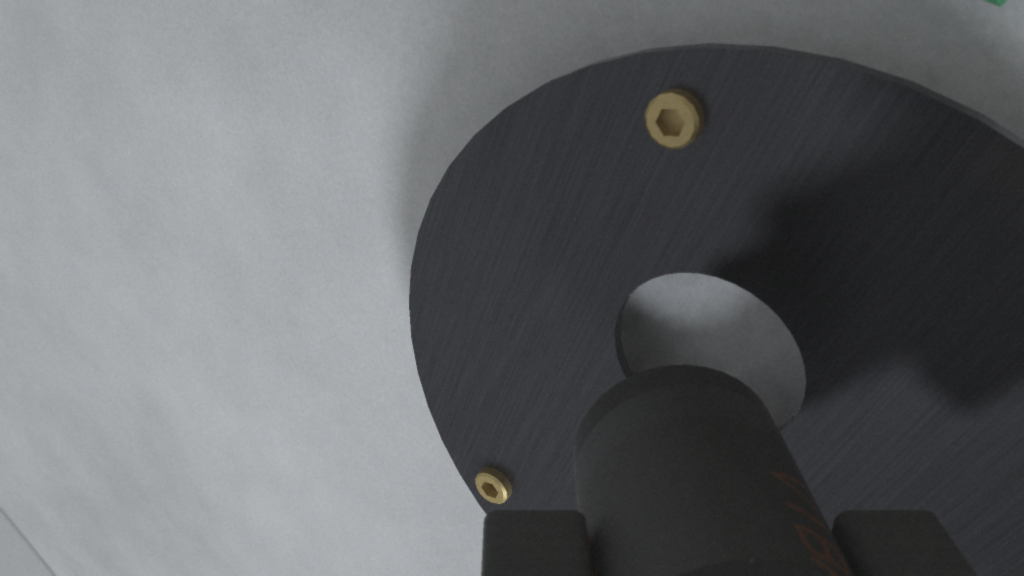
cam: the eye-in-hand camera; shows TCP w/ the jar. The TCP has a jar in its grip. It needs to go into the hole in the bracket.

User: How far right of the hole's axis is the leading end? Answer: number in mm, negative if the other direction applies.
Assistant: 2.5
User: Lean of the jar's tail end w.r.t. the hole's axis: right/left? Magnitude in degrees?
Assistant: Right, 26 degrees
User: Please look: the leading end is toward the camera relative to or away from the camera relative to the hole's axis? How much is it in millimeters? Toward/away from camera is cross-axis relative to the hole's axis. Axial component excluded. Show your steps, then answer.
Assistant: Leading end at [671, 444], hole at [704, 362]
Gap along the axis ≈ 12.5 mm
Pushed straight in, it lands at [710, 388]
Its miss has a component of 18.5 px away from the camera
Scale that way ≈ 5.8 px/mm
Offset = 18.5 / 5.8 = 3.2 mm
So: Away, 3.2 mm
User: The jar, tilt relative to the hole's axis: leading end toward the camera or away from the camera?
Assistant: Away
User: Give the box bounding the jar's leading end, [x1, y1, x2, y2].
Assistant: [588, 371, 754, 511]
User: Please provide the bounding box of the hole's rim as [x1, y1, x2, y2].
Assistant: [614, 272, 804, 444]
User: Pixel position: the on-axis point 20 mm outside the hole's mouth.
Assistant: [637, 454]
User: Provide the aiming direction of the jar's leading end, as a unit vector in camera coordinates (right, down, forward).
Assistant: [0.00, -0.40, 0.92]
